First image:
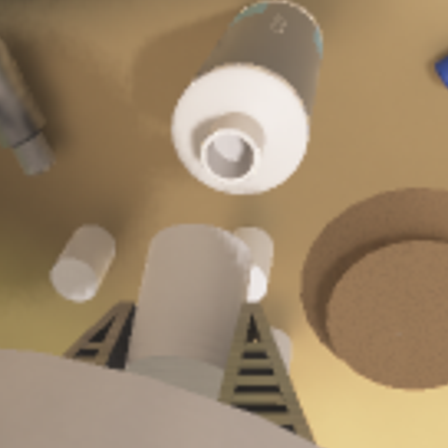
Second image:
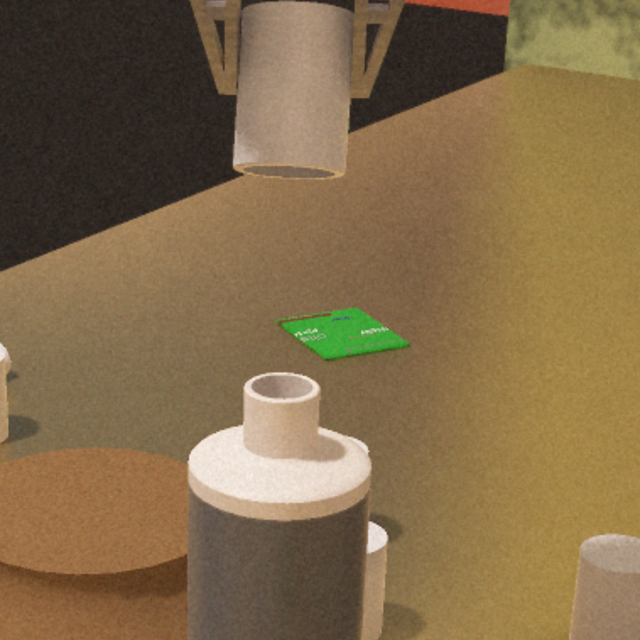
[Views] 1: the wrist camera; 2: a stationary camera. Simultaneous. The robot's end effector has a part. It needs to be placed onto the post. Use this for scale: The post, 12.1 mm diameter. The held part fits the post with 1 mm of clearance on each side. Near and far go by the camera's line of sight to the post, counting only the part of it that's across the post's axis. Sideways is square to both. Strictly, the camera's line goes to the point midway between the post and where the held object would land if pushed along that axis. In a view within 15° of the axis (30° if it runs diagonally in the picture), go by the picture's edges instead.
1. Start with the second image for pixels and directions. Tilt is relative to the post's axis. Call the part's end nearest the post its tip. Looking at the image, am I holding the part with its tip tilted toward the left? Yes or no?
Yes
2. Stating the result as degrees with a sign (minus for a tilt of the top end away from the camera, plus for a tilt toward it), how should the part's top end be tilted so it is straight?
+23°
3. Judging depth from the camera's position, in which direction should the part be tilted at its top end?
Toward the camera's position
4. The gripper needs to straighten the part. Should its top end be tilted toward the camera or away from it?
toward
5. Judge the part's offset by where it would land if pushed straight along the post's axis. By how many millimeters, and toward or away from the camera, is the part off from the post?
2.8 mm away from the camera.
